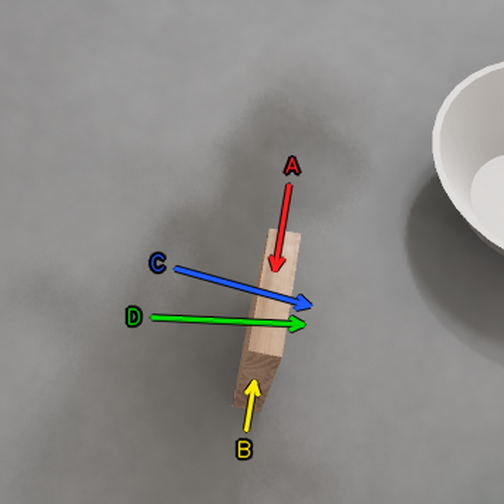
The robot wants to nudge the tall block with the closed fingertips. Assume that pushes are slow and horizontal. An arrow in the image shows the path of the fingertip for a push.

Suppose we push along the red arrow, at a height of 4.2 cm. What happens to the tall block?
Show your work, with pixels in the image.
The push goes from (289, 185) to (275, 269).
In the image, it goes mostly down.
The center of mass is at (264, 324). Projected to the push's height, it's at (267, 317).
The push's line passes through the center of mass.
Pushing down, through the center of mass, slides it with almost no turn.
Answer: It slides along with almost no turn.
